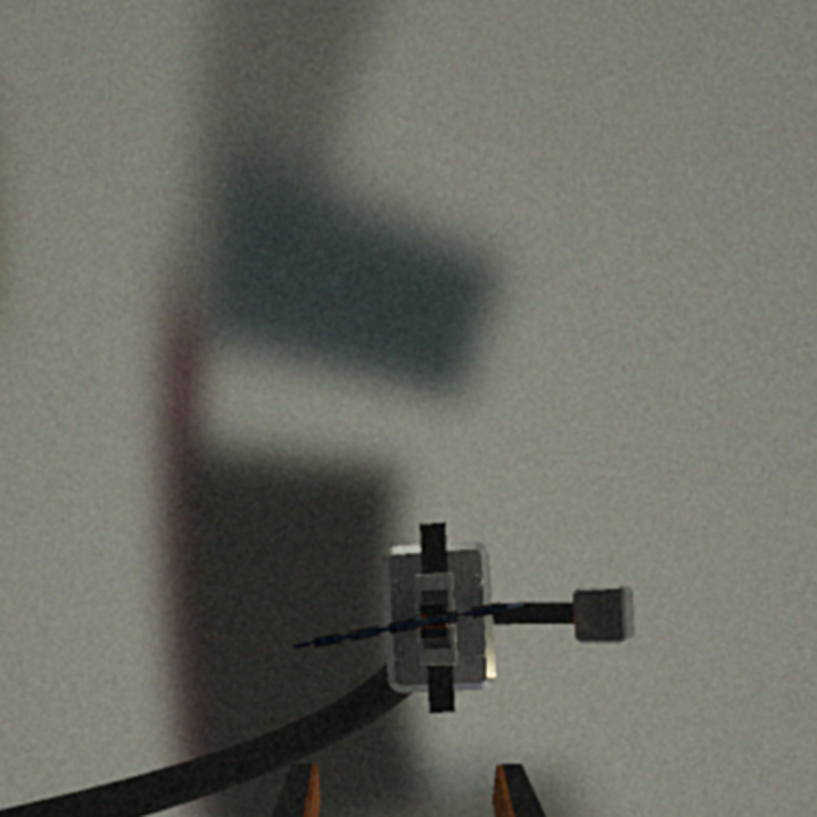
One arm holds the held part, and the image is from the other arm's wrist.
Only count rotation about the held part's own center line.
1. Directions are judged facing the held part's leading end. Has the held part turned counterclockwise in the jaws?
yes
